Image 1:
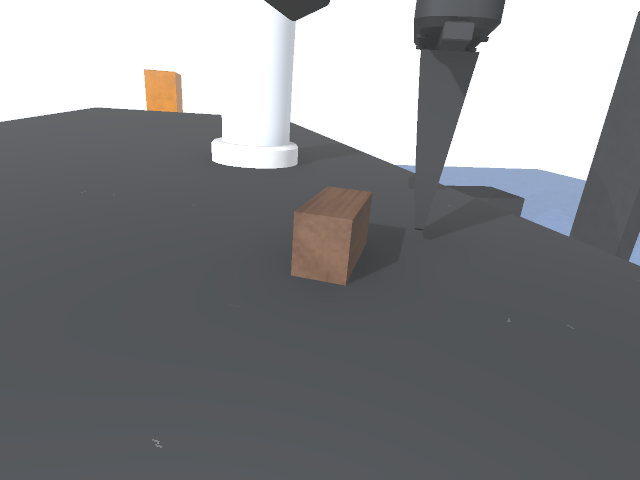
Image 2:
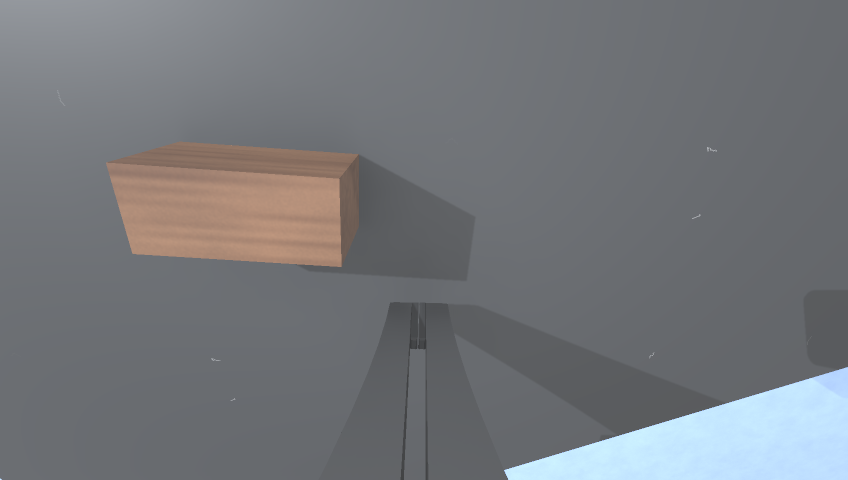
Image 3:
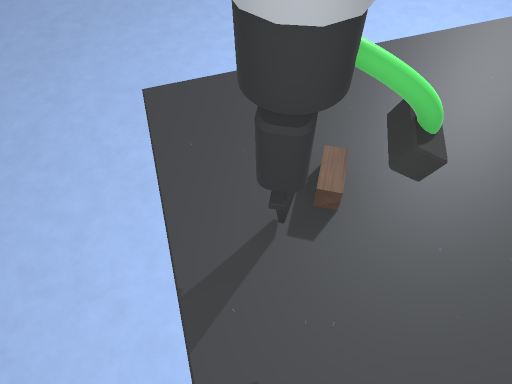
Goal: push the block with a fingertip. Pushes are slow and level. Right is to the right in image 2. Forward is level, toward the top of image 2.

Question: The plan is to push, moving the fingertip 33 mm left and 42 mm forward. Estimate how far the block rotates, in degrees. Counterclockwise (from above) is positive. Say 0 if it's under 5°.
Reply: 33

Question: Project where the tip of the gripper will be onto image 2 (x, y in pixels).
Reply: [300, 182]
